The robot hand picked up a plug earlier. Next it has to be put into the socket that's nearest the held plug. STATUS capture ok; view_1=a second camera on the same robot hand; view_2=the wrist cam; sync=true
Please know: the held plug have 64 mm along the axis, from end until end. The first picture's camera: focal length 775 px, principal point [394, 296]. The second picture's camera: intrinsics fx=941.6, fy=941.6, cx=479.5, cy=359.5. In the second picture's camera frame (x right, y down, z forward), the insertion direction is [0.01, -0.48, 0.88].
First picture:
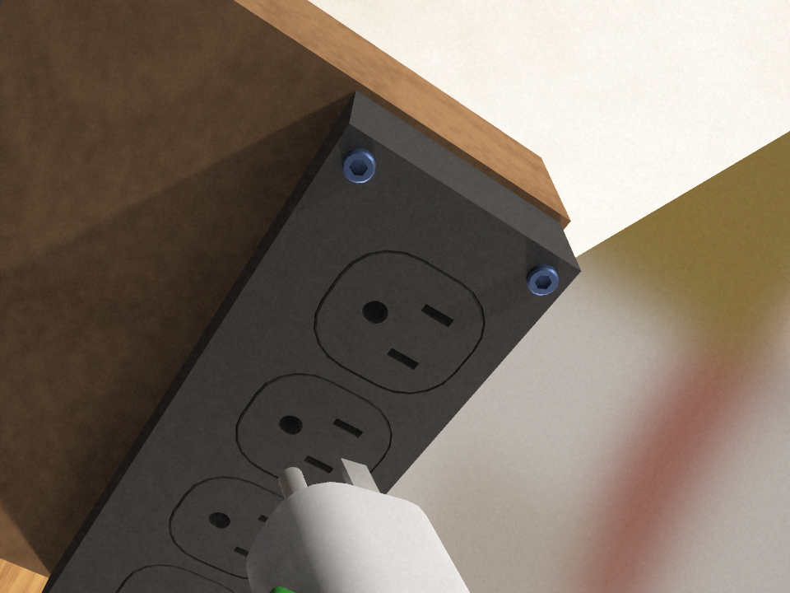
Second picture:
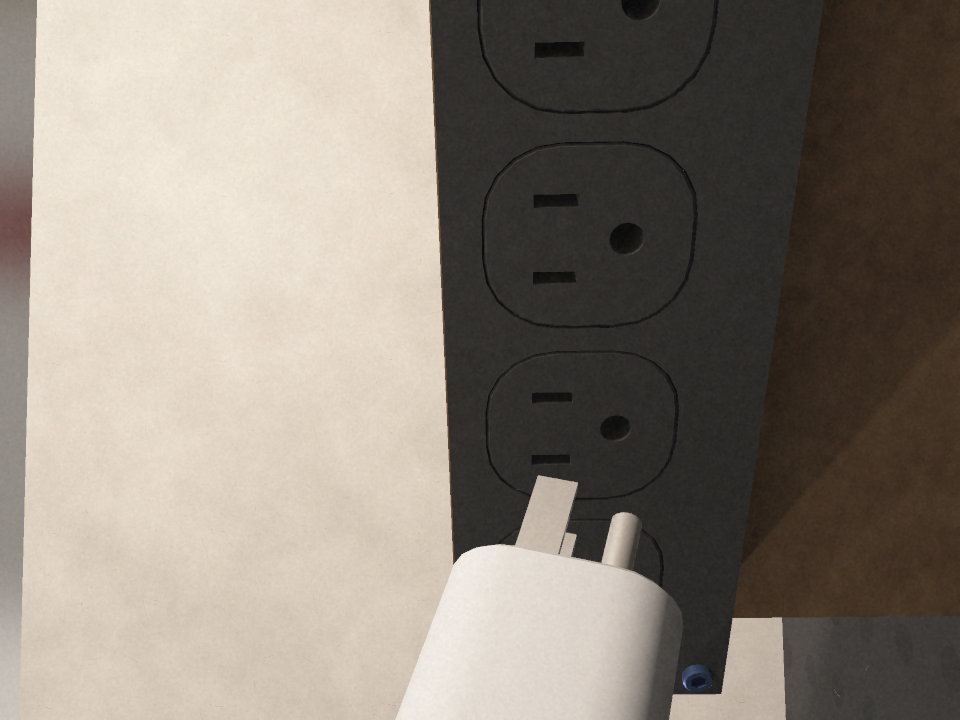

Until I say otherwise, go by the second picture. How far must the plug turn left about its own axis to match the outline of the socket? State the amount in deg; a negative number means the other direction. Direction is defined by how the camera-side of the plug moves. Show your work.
Across its tip, its midline runs from [539, 503] to [642, 523]
Matched to the socket, that would run from [539, 503] to [642, 523]
So it's rolled about 0°
So: 0
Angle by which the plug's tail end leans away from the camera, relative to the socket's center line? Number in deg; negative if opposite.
+10
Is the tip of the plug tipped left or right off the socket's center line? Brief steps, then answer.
Tip at [590, 513]
30 mm back along its center line: [545, 682]
If it were straight, that would be at [612, 657]
The difference has a component of 70.5 px left
At about 7.57 px/mm, that's 70.5 / 7.57 = 9.3 mm
Its tail end leans asin(9.3 / 30) = 18° that way, so its tip points right
So: Right
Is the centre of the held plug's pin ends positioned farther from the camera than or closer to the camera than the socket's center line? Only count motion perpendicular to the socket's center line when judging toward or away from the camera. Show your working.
The second picture: tip at [590, 513], socket at [581, 429]
The first picture: tip at [314, 482], socket at [313, 436]
Let g be the gap along the axis, d the offset away from the second picture's camera, and s the offset to the right in the second picture
s ≈ -0.7 mm
In the second picture it looks 13.2 mm out along the axis: 0.55 g + 0.83 d = 13.2
In the first picture it looks 8.8 mm out along the axis: 0.64 g - 0.74 d - 0.19 s = 8.8
Solving: g = 18.1 mm, d = 3.9 mm
So: Farther
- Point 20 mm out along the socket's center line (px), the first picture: [303, 501]
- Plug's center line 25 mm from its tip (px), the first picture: [351, 573]
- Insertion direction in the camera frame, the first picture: [0.01, -0.49, 0.87]
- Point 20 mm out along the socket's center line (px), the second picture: [592, 500]
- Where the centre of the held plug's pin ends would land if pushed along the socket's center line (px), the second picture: [580, 448]
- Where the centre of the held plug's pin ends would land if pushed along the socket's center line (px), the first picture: [322, 425]
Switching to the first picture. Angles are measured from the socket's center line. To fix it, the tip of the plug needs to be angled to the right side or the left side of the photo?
It needs to be angled to the right side.
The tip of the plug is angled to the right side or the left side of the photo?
It is angled to the left side.
